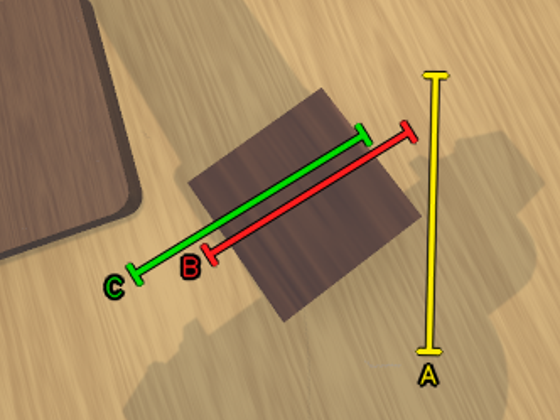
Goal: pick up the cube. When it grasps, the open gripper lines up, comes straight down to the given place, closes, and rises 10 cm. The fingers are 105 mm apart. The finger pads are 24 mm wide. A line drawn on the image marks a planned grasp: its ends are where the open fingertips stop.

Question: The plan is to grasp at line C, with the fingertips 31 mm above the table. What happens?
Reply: It's held firmly, and lifts cleanly.
